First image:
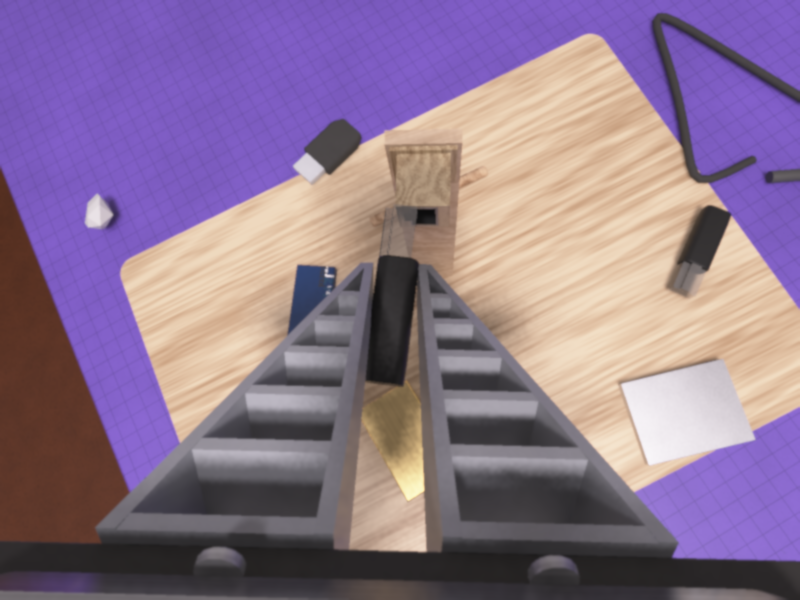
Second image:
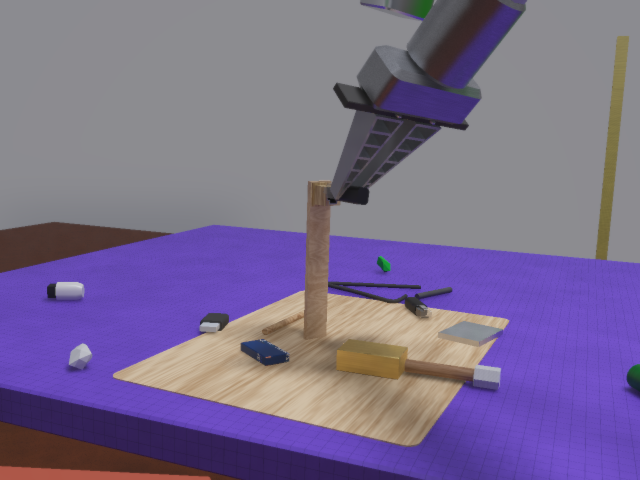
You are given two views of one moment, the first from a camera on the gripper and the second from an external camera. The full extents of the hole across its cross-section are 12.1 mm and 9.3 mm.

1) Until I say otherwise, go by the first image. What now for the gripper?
Tilt the held workpiece's tail end 6° right, pivoting on its tip. Twist it 6° counterclockwise, as seen from its tail end. Move the held workpiece 5 mm right and 5 mm away from the camera. Then push it straight in.
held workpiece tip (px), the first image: (405, 212)
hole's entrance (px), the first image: (423, 216)
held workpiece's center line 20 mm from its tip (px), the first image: (396, 280)
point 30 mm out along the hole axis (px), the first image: (422, 317)
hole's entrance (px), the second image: (333, 196)
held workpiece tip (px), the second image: (329, 190)
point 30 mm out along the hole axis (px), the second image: (356, 199)
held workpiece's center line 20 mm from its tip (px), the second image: (342, 192)
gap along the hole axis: 1 mm
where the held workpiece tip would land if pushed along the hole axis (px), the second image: (328, 190)
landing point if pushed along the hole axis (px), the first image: (405, 210)
